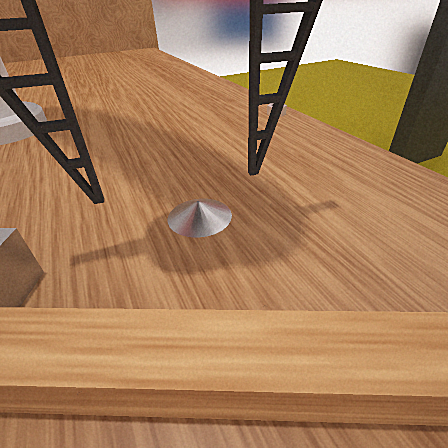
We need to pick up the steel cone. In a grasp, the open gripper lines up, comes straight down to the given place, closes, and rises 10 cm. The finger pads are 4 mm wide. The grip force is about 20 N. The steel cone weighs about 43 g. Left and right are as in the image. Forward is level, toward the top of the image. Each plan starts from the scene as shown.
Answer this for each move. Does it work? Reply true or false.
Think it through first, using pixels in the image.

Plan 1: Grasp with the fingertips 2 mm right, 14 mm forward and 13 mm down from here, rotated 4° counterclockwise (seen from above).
Open fingertips: (122, 208) and (248, 179)
Their height above the table: 18 mm
Way in: clear.
Between the pads: nothing. They close 7 mm short of it.
Answer: false

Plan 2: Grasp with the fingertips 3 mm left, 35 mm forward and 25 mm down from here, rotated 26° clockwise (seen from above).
Open fingertips: (133, 188) and (244, 194)
Their height above the table: 7 mm
Way in: clear.
Between the pads: nothing. They close 4 mm short of it.
Answer: false
